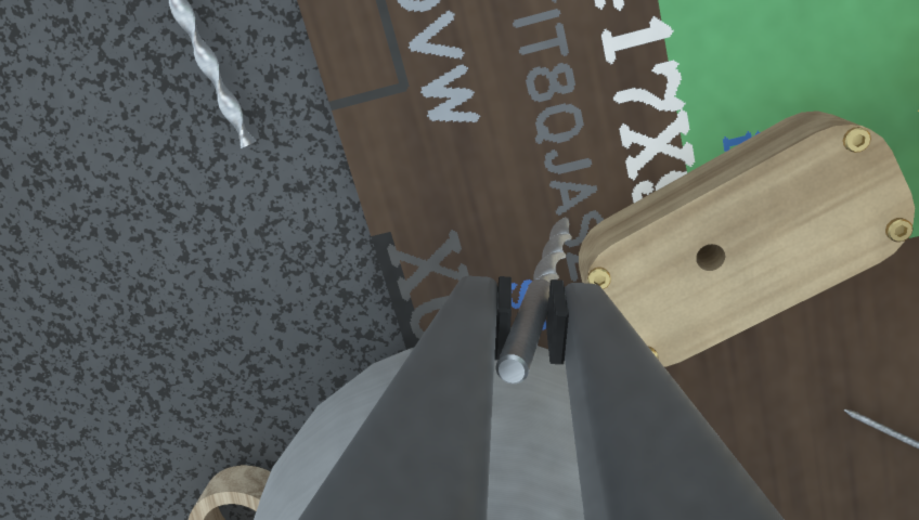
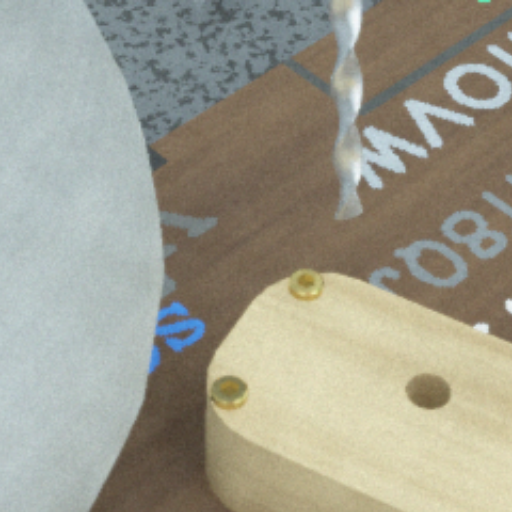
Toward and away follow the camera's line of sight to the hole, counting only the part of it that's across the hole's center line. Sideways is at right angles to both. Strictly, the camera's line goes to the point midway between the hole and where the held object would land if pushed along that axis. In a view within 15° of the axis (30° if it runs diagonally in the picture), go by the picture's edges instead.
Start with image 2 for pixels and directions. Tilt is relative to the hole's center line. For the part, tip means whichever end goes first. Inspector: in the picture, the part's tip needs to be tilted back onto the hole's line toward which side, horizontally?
Left
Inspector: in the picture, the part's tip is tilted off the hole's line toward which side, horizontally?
Right
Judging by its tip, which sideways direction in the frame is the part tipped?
Right
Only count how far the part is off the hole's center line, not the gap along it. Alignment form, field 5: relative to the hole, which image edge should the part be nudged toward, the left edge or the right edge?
Right edge
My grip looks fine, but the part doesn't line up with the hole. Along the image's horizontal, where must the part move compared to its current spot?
To the right of it.
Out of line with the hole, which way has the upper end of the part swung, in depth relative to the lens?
Away from the lens
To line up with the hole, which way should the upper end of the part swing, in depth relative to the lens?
Toward the lens
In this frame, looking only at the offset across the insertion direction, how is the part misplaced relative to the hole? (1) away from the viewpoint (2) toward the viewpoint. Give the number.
1
